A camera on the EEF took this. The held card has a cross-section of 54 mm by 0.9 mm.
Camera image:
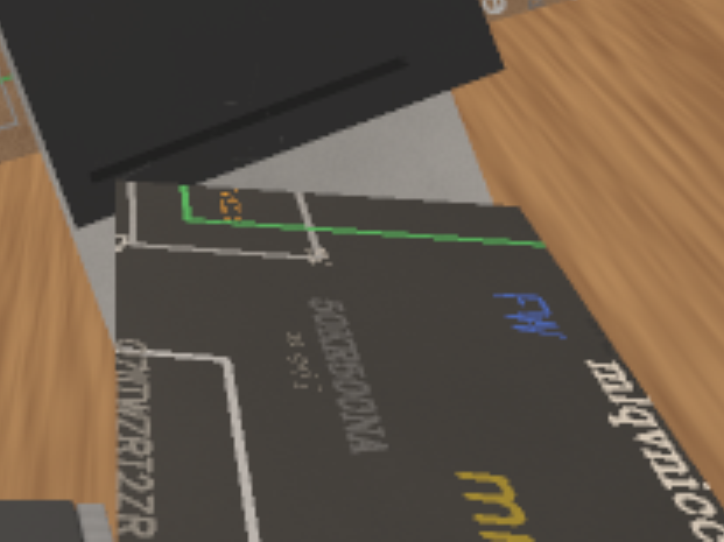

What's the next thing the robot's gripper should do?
Swing the held card's back end 10° to the right and 4° toward the top of the picture, pivoting on its tip. Roll it 20° anticlockwise, as seen from its back end. Shift the held card 1.1 mm toward the top of the picture. Then push it straight in.
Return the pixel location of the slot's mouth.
(248, 119)
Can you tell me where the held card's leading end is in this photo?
(311, 195)
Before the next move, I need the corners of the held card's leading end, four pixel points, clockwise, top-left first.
(124, 180), (507, 204), (507, 211), (124, 186)
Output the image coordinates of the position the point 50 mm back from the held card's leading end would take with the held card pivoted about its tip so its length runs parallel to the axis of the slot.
(477, 389)
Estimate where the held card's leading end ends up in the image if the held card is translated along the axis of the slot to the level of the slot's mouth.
(251, 126)
